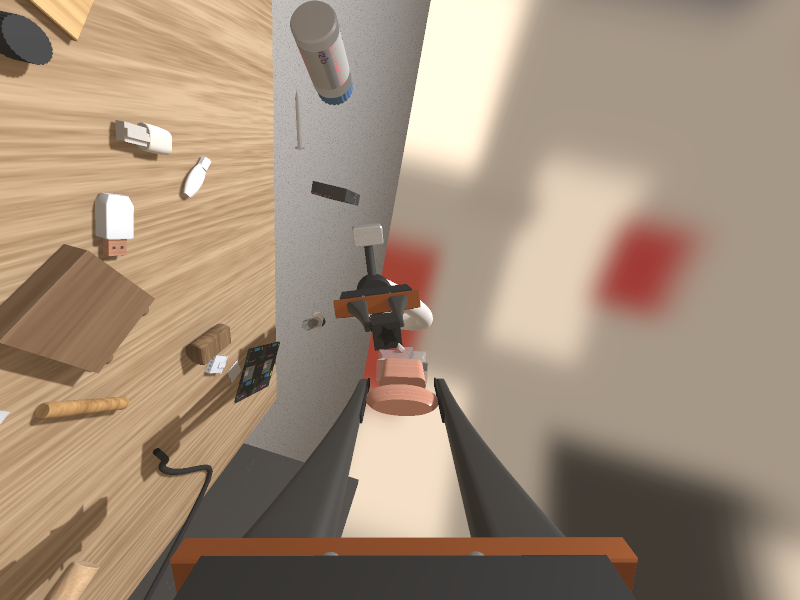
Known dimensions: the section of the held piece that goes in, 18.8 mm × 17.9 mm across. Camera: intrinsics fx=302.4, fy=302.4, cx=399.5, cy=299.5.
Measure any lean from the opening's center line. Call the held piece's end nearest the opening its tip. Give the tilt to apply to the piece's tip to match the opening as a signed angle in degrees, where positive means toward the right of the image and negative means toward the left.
-8°

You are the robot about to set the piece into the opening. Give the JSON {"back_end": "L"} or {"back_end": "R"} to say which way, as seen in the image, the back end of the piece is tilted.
{"back_end": "L"}

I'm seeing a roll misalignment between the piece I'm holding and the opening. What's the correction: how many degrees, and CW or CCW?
9° CCW

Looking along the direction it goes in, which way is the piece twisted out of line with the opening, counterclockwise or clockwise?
It's twisted 9° clockwise out of line.

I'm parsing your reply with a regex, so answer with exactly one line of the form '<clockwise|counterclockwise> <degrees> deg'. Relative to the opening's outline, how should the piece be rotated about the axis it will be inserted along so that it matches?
counterclockwise 9 deg

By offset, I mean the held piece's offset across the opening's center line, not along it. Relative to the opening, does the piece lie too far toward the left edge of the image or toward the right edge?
It lies too far toward the right edge.

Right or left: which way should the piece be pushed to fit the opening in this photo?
It should be pushed to the left.

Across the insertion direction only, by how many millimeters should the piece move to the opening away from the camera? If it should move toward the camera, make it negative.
-6 mm

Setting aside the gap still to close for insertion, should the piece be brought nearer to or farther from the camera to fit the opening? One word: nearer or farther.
nearer

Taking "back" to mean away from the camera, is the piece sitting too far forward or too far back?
too far back
